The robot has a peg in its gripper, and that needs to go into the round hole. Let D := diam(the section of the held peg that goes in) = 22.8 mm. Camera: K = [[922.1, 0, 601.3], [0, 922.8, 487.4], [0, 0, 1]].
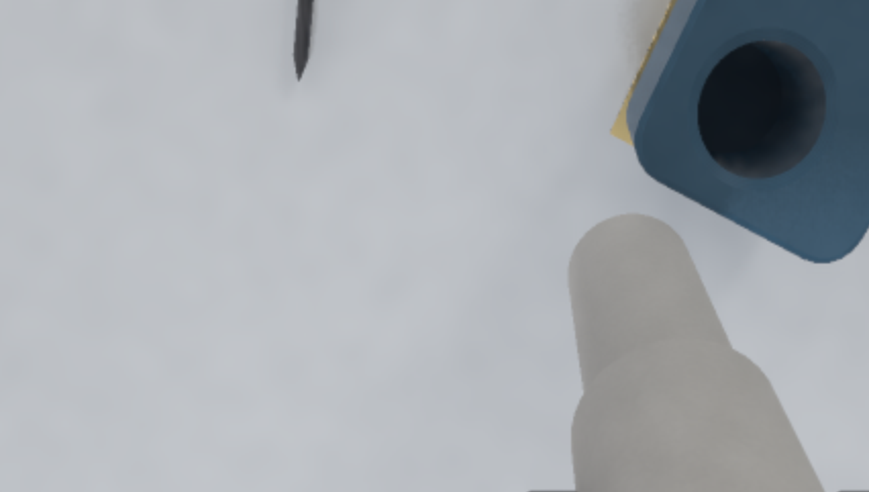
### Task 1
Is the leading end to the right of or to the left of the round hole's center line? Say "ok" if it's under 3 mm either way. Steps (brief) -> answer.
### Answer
Leading end at (628, 271), round hole at (763, 112)
Gap along the axis ≈ 9.4 mm
Pushed straight in, it lands at (627, 260)
Its miss has a component of 129.8 px to the left
Scale that way ≈ 5.34 px/mm
Offset = 129.8 / 5.34 = 24.3 mm
=> Left

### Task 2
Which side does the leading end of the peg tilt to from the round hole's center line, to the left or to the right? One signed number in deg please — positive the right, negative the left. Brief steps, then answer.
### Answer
Leading end at (628, 271)
50 mm back along its center line: (667, 403)
If it were straight, that would be at (638, 352)
The difference has a component of 30.3 px to the right
At about 7.26 px/mm, that's 30.3 / 7.26 = 4.2 mm
Its rear end leans asin(4.2 / 50) = 5° that way, so its leading end points to the left
=> -5

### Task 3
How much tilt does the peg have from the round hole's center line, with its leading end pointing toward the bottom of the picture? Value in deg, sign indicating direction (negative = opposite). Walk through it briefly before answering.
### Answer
Leading end at (628, 271)
50 mm back along its center line: (667, 403)
If it were straight, that would be at (638, 352)
The difference has a component of 52.9 px toward the bottom of the picture
At about 6.93 px/mm, that's 52.9 / 6.93 = 7.6 mm
Its rear end leans asin(7.6 / 50) = 9° that way, so its leading end points toward the top of the picture
=> -9

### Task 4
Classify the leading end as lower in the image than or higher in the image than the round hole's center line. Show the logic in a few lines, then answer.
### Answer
Leading end at (628, 271), round hole at (763, 112)
Gap along the axis ≈ 9.4 mm
Pushed straight in, it lands at (627, 260)
Its miss has a component of 148.2 px toward the bottom of the picture
Scale that way ≈ 5.57 px/mm
Offset = 148.2 / 5.57 = 26.6 mm
=> Lower

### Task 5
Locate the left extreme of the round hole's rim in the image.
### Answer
(698, 112)

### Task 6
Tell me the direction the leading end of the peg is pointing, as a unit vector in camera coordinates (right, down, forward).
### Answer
[-0.08, -0.56, 0.82]
